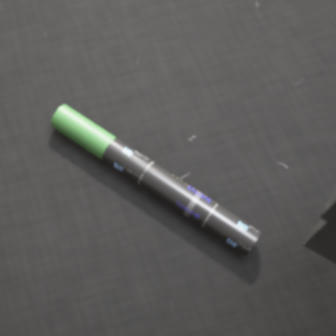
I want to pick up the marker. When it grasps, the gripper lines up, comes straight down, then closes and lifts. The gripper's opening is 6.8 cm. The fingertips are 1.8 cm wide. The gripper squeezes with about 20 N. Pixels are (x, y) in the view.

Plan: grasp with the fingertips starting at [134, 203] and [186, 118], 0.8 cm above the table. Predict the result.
It's held firmly, and lifts cleanly.
